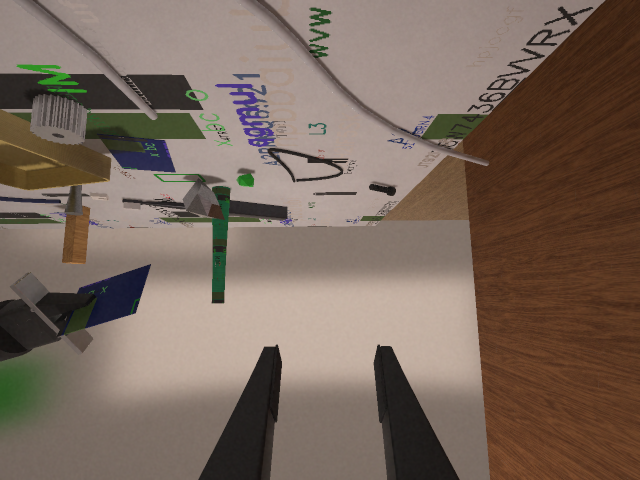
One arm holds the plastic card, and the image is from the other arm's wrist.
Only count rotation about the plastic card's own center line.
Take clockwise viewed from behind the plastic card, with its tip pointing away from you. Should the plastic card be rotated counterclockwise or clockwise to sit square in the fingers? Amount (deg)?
18 degrees counterclockwise

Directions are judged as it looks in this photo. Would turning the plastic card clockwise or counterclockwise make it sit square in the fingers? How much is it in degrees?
18 degrees clockwise

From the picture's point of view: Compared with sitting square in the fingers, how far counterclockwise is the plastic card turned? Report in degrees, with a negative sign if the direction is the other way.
18

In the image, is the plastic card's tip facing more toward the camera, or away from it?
toward

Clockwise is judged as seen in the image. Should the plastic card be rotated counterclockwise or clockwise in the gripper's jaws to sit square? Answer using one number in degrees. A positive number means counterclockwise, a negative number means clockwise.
-18
